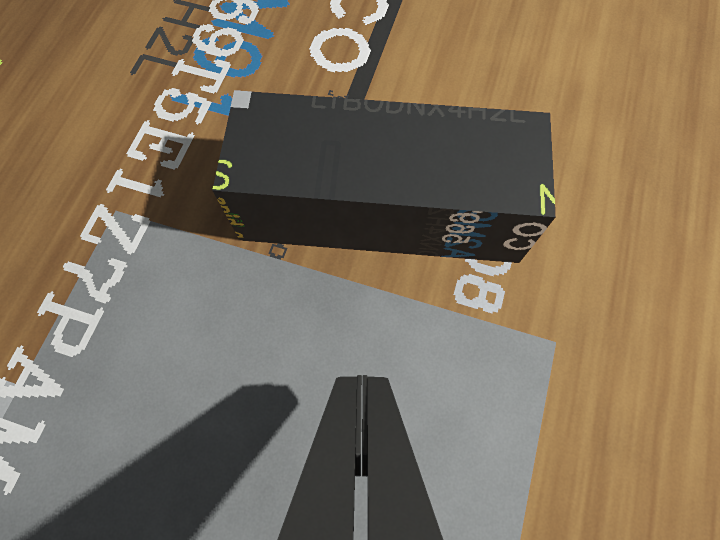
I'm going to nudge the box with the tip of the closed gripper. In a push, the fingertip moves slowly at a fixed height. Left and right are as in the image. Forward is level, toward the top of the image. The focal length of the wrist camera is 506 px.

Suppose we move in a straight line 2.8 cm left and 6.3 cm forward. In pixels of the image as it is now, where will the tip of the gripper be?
(266, 164)

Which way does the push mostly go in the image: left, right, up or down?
up

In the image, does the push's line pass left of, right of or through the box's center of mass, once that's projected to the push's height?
Left of it

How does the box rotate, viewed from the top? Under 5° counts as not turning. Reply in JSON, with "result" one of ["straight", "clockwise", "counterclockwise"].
{"result": "clockwise"}
